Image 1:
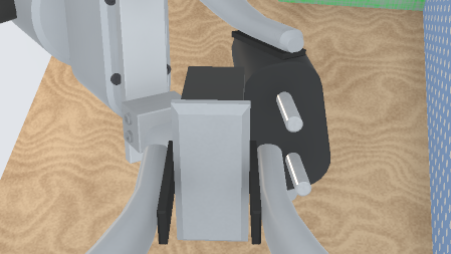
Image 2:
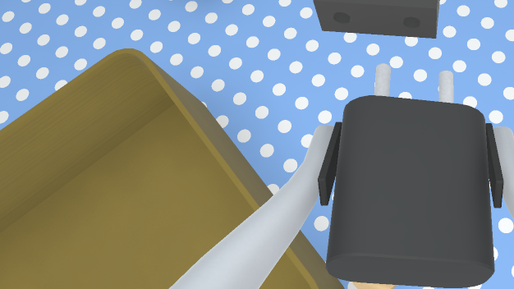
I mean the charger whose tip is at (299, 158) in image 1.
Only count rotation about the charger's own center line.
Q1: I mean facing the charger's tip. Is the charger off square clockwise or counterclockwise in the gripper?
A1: counterclockwise
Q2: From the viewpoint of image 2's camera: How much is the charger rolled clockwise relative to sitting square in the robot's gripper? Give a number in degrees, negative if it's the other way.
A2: 9
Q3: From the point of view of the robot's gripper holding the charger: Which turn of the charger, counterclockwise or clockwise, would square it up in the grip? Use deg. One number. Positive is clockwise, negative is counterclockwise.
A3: -9
